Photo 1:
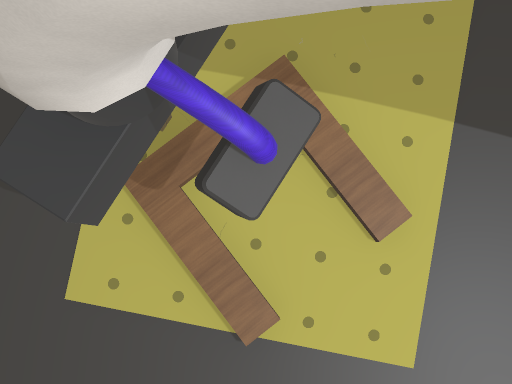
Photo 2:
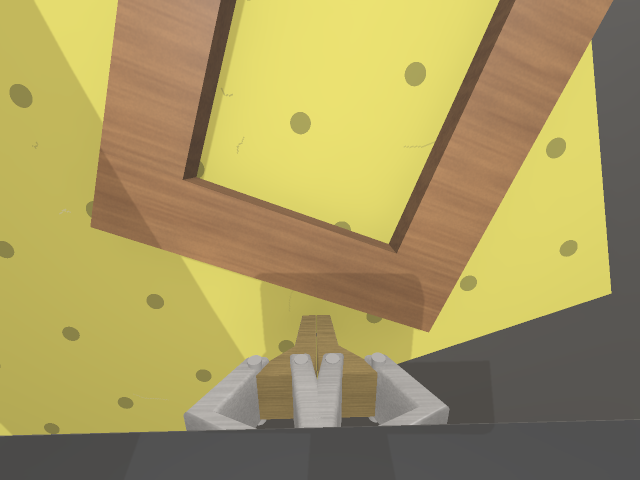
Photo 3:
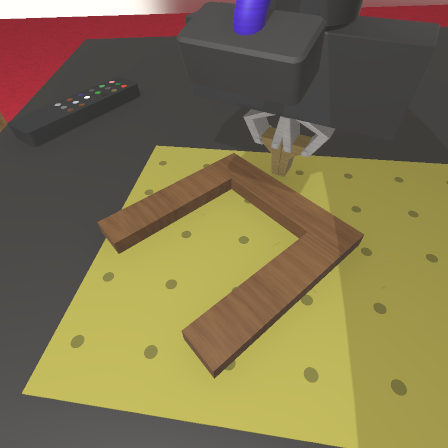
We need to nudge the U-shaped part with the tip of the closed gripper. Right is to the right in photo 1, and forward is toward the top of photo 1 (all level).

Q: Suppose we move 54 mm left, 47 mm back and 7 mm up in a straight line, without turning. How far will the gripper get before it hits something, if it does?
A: All the way
